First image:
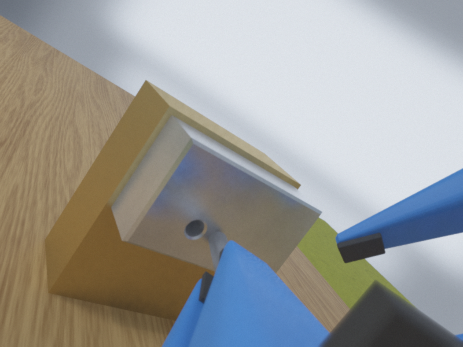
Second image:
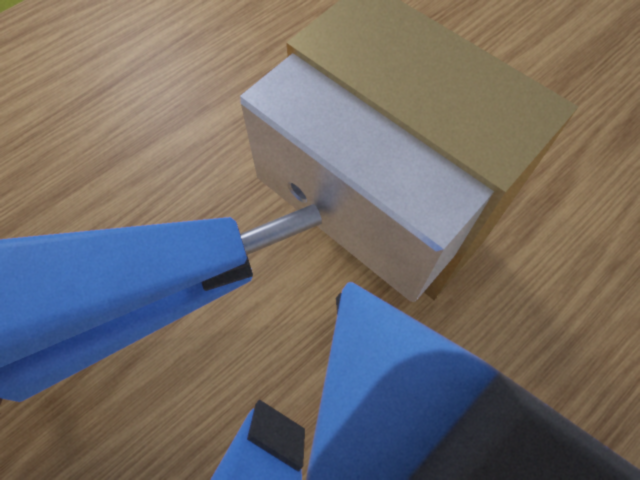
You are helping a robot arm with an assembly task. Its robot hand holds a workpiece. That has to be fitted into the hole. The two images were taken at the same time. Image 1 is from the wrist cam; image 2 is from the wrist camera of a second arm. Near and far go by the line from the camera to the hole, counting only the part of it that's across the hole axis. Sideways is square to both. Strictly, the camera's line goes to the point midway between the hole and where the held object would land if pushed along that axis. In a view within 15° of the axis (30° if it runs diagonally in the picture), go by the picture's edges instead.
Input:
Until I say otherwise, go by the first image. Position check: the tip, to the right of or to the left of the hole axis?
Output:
Right

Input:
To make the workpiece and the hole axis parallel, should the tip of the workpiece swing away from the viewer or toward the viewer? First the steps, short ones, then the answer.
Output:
Tip at (217, 240)
10 mm back along its center line: (220, 250)
If it were straight, that would be at (227, 255)
The difference has a component of 6.4 px toward the viewer
At about 1.83 px/mm, that's 6.4 / 1.83 = 3.5 mm
Its tail end leans asin(3.5 / 10) = 20° that way, so its tip points away from the viewer
Final answer: Toward

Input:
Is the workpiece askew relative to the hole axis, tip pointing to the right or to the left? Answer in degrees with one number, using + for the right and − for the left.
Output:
8

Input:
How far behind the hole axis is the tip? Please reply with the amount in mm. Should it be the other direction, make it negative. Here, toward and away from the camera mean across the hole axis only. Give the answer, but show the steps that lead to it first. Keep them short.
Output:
The first image: tip at (217, 240), hole at (195, 229)
The second image: tip at (317, 214), hole at (297, 192)
Let g be the gap along the axis, d the offset away from the first image's camera, and s the offset to the right in the first image
s ≈ 5.2 mm
In the first image it looks 8.4 mm out along the axis: 0.65 g + 0.76 d - 0.02 s = 8.4
In the second image it looks 0.0 mm out along the axis: 0.94 g + 0.03 d - 0.34 s = 0.0
Solving: g = 1.6 mm, d = 9.8 mm
Final answer: 9.8
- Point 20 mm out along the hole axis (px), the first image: (214, 260)
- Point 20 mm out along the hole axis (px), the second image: (257, 230)
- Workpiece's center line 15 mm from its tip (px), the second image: (278, 230)
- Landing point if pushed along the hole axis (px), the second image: (320, 211)
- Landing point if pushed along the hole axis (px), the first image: (216, 238)

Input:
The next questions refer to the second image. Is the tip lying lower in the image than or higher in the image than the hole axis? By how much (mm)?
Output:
10.4 mm lower

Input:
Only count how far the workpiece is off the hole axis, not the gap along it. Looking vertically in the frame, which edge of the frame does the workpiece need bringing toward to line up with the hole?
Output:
The top edge
